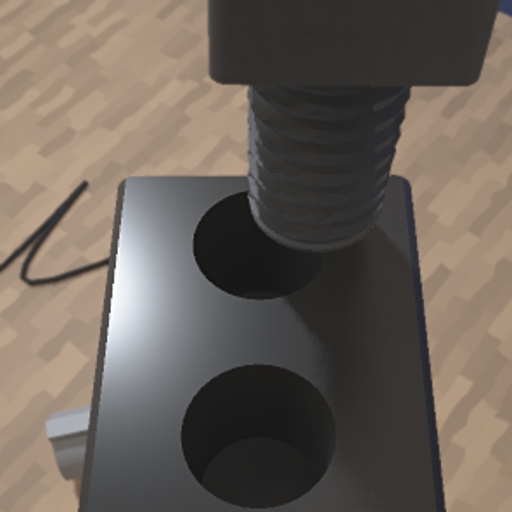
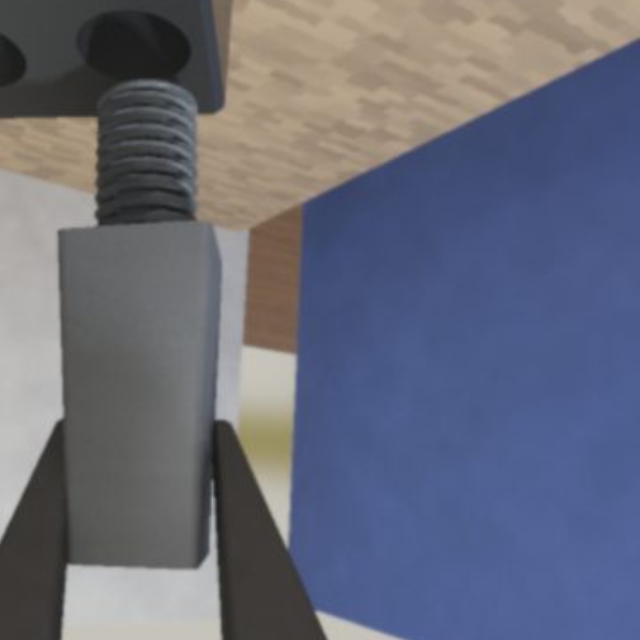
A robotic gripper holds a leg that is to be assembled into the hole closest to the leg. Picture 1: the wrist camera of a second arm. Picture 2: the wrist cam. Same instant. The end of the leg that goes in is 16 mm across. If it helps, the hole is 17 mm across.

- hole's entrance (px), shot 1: [260, 242]
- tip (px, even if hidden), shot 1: [314, 205]
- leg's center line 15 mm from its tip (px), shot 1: [328, 90]
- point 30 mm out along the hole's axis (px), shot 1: [258, 9]
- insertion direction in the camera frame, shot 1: [0.03, 0.40, 0.92]
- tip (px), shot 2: [147, 105]
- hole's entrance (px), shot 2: [133, 49]
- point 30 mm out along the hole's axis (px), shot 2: [114, 244]
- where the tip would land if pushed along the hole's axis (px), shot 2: [150, 74]
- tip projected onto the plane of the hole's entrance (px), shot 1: [311, 233]
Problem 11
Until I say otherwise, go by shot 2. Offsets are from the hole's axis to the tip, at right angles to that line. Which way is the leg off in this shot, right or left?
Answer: It's off to the right.
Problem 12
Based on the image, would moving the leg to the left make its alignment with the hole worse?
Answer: No
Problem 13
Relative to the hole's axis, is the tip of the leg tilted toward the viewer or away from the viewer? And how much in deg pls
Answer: 0 degrees
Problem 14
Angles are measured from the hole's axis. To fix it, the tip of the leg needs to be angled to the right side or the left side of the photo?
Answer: It needs to be angled to the right side.
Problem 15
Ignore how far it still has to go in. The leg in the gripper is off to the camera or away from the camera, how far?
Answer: Away from the camera, 5.9 mm.
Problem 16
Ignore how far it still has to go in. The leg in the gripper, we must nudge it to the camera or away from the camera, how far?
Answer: To the camera, 5.9 mm.
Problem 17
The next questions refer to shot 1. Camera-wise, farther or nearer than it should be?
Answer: Farther
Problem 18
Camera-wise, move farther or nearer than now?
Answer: Nearer
